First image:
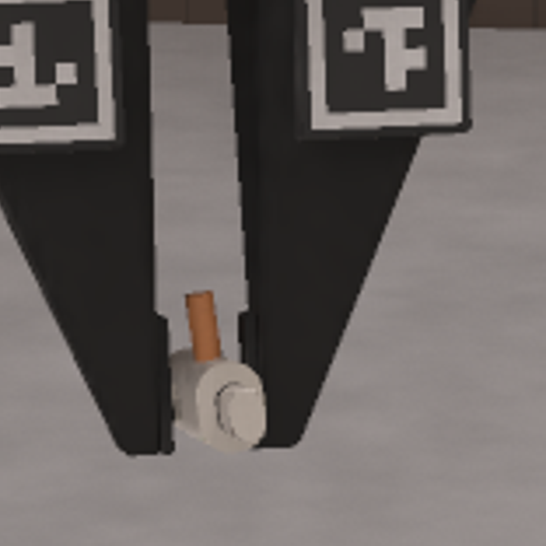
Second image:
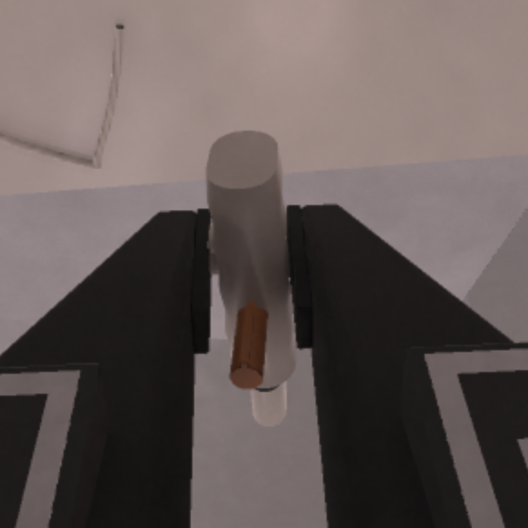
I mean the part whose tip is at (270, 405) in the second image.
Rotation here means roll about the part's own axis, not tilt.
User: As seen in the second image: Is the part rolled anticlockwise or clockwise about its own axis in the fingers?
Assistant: clockwise

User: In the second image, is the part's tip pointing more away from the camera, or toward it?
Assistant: away

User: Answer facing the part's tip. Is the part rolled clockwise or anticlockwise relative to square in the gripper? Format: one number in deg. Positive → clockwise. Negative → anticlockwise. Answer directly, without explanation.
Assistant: -6

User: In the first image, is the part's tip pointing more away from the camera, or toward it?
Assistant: toward
